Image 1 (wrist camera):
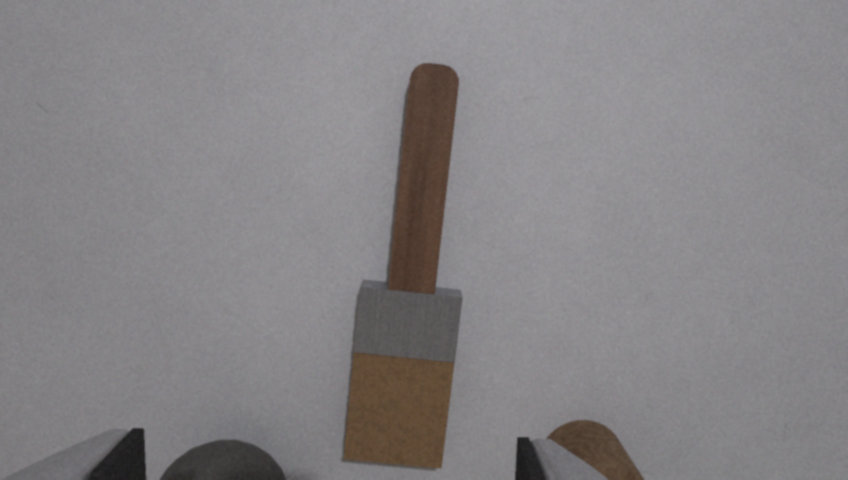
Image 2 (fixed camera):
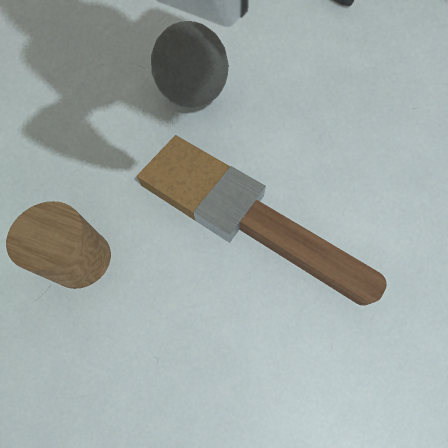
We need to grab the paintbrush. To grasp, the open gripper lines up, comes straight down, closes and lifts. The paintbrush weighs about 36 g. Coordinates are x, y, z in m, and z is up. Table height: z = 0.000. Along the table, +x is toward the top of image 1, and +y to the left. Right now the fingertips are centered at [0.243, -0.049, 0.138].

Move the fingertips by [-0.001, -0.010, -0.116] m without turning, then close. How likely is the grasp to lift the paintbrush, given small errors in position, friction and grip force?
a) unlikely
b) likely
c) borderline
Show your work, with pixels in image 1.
Open fingertips: [299, 312] and [497, 317]
Their height above the table: 0.022 m
Way in: clear.
Between the pads: nothing. They close 0.009 m short of it.
Answer: a

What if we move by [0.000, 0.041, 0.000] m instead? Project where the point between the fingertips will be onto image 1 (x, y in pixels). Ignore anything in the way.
[125, 471]

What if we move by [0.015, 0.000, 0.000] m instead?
[332, 398]

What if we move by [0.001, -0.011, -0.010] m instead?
[389, 441]

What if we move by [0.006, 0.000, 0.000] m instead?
[330, 441]
